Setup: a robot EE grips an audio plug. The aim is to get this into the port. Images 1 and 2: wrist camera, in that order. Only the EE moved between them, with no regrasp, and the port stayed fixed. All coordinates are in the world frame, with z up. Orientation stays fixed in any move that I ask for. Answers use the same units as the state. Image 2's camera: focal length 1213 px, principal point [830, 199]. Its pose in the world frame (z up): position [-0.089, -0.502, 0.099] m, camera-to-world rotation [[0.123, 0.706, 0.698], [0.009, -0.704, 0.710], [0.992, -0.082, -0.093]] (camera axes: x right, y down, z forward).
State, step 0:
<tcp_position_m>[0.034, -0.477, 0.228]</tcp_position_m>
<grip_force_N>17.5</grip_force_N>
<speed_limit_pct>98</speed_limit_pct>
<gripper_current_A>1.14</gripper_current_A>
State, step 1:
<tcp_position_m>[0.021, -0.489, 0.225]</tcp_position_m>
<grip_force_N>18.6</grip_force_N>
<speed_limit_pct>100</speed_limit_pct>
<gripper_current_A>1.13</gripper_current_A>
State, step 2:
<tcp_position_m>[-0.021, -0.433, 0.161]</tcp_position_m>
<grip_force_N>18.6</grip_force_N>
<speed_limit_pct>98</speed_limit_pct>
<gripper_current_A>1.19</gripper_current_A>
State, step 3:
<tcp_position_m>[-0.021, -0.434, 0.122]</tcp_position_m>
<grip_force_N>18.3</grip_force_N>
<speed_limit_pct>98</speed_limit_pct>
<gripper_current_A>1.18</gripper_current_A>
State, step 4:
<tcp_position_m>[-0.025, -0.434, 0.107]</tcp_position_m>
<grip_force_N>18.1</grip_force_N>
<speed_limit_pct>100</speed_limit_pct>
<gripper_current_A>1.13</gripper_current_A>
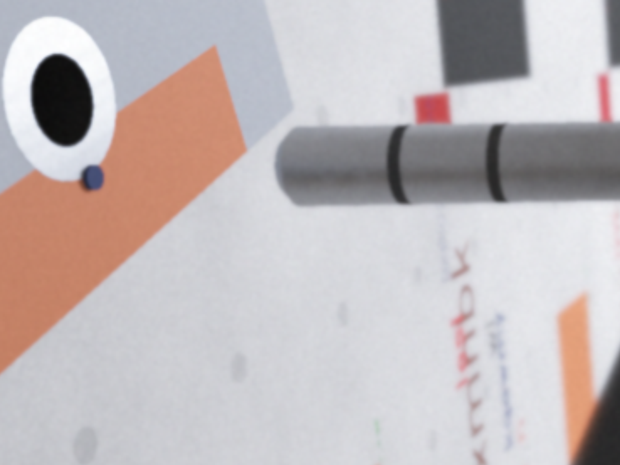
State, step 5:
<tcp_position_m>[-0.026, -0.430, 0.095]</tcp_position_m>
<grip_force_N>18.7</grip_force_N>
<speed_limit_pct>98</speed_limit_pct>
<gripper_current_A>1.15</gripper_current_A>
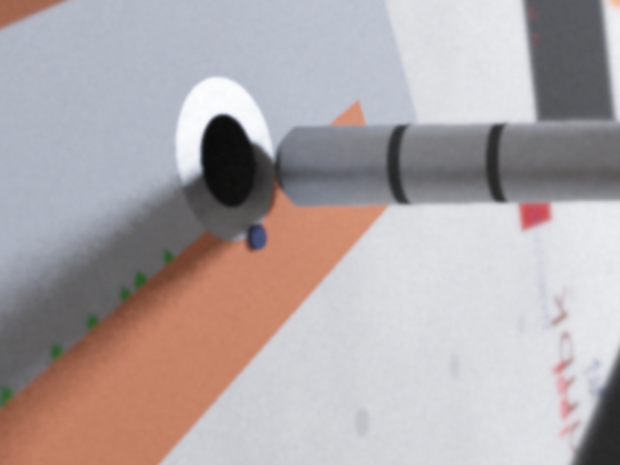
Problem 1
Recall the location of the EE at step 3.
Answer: [-0.021, -0.434, 0.122]
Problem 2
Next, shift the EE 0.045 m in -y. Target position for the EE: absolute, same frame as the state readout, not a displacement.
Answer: [-0.026, -0.475, 0.095]
